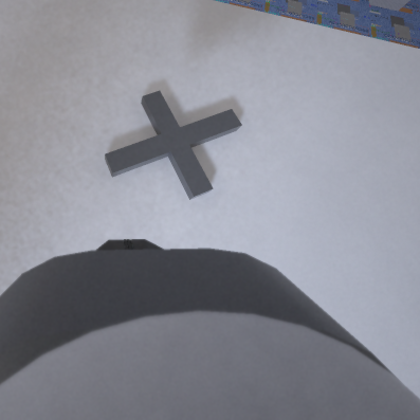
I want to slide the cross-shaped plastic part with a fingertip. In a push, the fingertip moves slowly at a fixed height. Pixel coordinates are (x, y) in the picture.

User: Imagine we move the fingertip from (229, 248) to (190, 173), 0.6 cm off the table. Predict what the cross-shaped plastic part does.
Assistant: It slides along with almost no turn.
